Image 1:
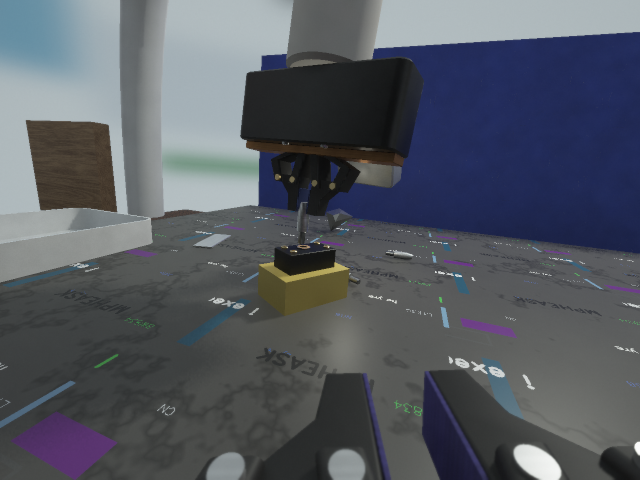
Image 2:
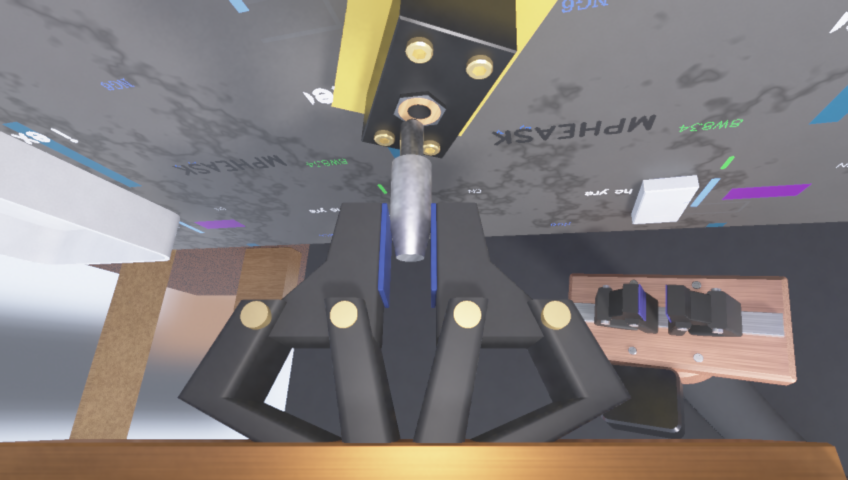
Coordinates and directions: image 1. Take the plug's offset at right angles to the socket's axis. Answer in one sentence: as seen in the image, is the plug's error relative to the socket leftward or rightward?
Its error is leftward.
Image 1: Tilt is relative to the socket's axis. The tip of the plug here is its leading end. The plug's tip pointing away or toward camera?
away
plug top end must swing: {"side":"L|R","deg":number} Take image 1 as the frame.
{"side":"L","deg":2}
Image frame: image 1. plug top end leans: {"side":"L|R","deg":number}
{"side":"R","deg":2}
